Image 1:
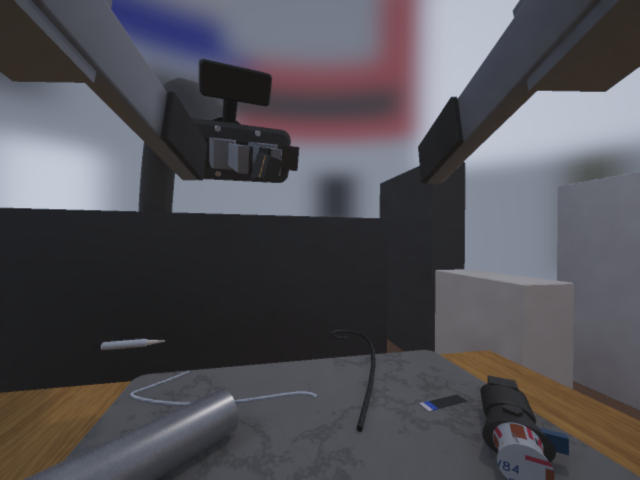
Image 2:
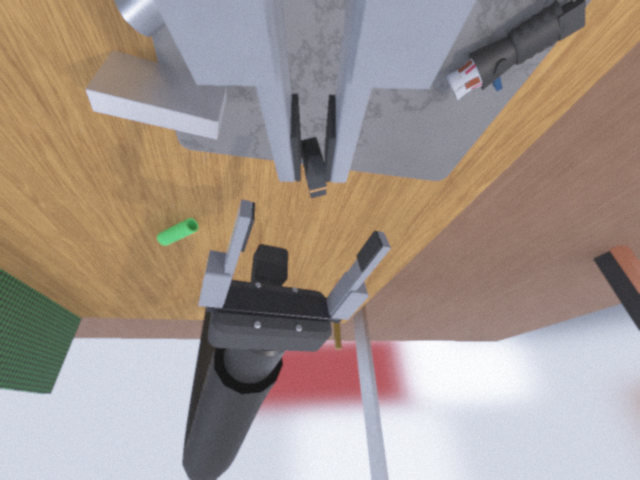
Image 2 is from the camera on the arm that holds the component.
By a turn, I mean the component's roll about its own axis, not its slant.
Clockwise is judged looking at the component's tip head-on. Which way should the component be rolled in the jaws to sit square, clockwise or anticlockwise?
anticlockwise
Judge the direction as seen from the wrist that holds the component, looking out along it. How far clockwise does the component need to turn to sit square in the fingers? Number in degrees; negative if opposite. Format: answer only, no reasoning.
+14
